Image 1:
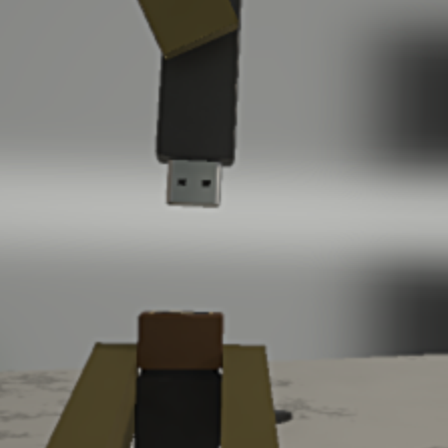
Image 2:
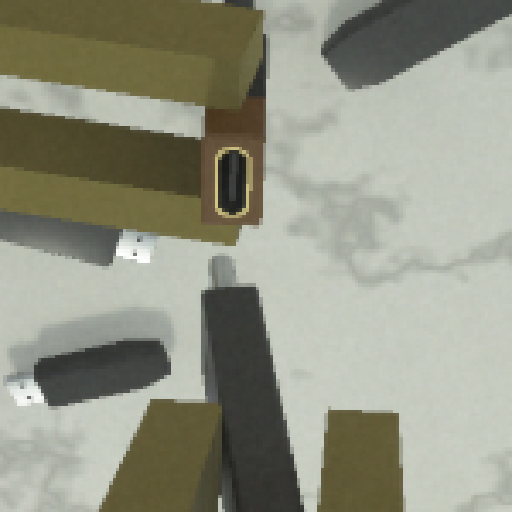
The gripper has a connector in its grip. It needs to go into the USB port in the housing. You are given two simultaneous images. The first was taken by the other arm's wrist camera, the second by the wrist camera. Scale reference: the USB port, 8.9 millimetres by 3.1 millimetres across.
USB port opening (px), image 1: [182, 312]
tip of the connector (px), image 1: [192, 205]
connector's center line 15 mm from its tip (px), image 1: [197, 111]
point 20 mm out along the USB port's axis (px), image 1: [185, 181]
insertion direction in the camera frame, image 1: [-0.02, 1.00, -0.05]
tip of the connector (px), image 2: [221, 283]
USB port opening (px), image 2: [232, 182]
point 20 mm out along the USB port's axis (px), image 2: [226, 298]
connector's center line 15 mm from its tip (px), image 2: [239, 385]
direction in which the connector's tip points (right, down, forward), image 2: [-0.23, -0.61, 0.76]
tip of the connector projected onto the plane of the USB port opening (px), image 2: [226, 190]
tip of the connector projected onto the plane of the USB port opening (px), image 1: [189, 313]

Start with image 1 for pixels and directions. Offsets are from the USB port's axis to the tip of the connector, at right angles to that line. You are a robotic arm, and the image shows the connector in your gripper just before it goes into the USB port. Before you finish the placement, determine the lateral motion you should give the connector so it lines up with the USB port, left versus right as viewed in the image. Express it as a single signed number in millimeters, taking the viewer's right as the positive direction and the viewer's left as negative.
-1.2 mm

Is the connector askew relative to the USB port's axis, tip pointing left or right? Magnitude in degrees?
1° left

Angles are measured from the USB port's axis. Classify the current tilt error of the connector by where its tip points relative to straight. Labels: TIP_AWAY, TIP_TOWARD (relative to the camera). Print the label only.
TIP_TOWARD

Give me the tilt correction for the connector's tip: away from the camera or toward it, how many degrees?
Away from the camera, 9°

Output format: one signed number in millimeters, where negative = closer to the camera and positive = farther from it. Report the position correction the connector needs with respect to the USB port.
0.7

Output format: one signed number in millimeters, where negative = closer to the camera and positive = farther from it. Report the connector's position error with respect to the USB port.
-0.7
